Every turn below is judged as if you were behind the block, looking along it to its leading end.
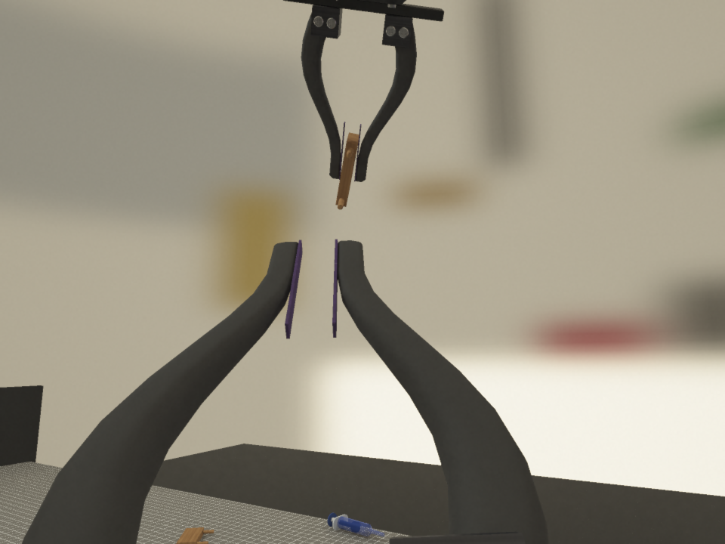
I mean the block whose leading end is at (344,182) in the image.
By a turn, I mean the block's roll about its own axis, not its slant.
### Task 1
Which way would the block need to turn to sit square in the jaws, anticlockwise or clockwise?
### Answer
Clockwise

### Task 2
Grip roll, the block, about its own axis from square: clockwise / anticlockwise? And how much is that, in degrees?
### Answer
5 deg anticlockwise
